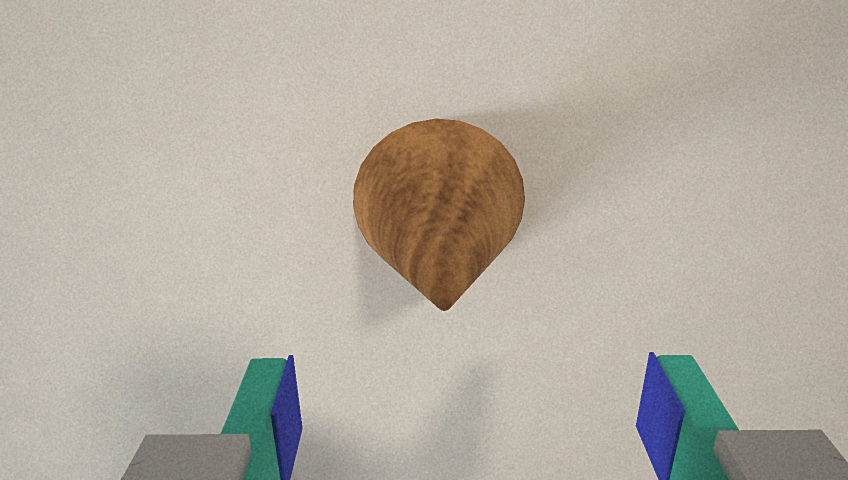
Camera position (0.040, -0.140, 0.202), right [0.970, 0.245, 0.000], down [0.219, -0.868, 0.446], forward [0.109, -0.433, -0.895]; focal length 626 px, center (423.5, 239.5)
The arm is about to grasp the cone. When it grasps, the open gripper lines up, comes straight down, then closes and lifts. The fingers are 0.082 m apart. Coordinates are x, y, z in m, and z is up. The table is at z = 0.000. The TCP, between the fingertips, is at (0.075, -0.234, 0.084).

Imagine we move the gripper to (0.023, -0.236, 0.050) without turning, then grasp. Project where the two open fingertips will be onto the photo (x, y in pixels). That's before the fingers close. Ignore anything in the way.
(134, 282) and (425, 280)

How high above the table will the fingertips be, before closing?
0.050 m

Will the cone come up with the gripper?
No

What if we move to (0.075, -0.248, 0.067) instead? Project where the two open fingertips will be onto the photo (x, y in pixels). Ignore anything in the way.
(300, 389) and (599, 386)
